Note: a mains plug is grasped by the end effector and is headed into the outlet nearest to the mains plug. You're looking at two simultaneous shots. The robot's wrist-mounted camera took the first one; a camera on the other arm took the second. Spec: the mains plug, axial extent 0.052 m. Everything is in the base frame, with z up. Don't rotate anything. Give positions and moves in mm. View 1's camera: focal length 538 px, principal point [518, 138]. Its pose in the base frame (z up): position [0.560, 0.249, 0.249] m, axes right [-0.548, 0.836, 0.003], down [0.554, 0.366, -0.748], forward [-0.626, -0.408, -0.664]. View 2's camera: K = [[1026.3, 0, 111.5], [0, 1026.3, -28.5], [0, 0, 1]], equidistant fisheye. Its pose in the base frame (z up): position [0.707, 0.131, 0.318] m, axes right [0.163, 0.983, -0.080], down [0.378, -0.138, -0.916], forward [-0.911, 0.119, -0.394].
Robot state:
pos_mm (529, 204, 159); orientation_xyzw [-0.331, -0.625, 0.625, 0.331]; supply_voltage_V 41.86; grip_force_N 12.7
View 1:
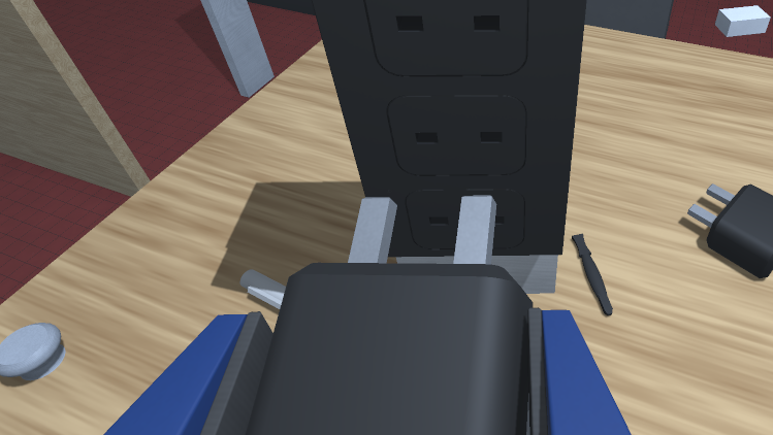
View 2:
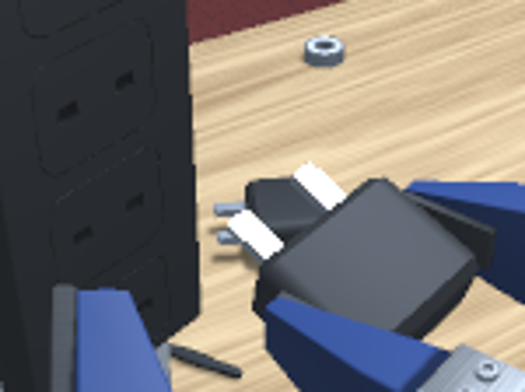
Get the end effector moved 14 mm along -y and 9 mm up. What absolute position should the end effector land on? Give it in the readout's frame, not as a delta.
(529, 190, 168)
